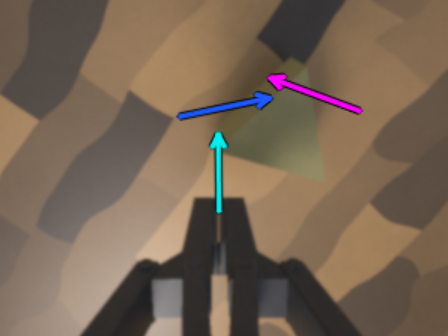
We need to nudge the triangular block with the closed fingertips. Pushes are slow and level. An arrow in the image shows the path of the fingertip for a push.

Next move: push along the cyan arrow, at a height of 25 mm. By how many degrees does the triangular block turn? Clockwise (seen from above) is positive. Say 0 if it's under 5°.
30
